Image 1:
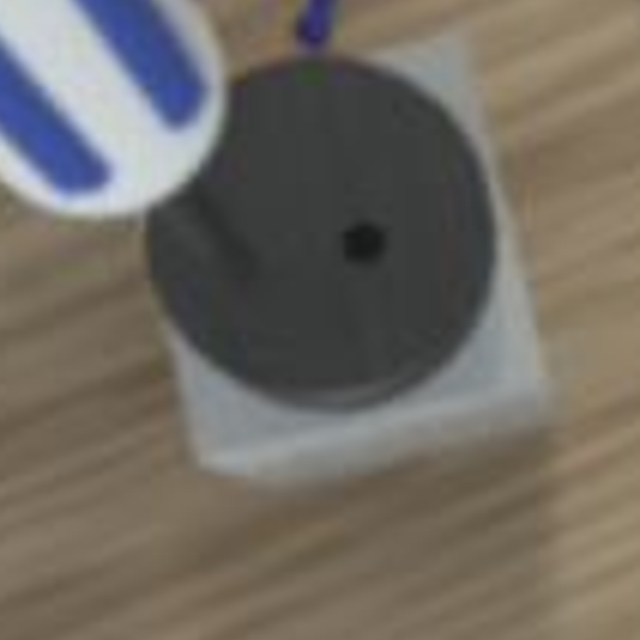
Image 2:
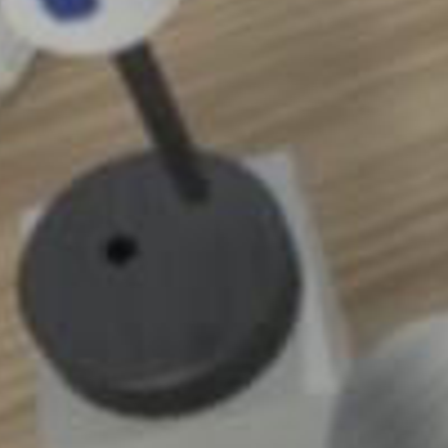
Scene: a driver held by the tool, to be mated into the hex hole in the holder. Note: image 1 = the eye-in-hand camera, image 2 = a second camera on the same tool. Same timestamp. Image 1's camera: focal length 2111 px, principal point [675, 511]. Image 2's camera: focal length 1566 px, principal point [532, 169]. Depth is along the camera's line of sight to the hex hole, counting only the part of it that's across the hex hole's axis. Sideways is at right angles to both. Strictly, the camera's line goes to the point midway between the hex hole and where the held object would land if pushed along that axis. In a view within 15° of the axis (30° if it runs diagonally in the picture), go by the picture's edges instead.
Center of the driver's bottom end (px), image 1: [240, 270]
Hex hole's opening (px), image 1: [363, 242]
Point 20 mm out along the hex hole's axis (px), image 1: [339, 202]
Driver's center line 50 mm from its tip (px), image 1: [87, 78]
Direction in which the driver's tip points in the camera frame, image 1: [0.00, 0.14, 0.99]
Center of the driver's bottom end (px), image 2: [196, 192]
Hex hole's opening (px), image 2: [119, 249]
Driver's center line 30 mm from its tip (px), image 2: [137, 66]
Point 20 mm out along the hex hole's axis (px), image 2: [69, 161]
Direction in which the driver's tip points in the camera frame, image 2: [0.00, 0.43, 0.90]
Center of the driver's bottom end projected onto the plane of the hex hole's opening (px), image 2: [208, 220]
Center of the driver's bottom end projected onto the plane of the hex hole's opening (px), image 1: [251, 282]
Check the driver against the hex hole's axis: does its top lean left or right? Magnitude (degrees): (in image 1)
Left, 2.6°
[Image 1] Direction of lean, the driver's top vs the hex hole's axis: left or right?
Left
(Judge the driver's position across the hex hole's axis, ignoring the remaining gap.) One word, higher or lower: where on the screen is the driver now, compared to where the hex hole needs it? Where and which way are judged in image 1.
lower
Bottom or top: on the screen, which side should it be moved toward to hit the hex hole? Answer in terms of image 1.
top
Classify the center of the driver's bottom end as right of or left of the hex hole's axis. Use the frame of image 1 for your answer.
Left
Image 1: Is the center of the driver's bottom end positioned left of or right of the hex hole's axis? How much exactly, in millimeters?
Left, 10.4 mm
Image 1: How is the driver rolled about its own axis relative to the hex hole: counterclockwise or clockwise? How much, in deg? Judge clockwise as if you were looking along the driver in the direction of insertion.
Can't tell exactly from this view: somewhere between 28.0° clockwise and 4.0° counterclockwise. A closer look or another angle would help.
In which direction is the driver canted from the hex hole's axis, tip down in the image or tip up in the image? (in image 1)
Down
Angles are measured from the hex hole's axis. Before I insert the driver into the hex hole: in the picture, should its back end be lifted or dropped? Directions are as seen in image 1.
Dropped
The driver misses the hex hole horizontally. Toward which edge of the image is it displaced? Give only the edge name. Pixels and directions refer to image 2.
right
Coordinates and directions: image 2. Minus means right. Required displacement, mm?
10.9 mm
